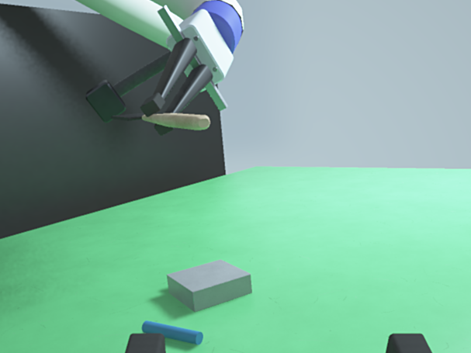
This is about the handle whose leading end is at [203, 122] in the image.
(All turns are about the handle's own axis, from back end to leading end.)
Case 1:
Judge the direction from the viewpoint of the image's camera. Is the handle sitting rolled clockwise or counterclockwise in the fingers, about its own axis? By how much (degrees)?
Clockwise, 31.2°
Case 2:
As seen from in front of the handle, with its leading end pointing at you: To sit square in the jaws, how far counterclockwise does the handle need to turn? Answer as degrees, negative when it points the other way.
31.2
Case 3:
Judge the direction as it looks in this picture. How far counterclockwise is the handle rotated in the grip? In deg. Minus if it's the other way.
-31.2
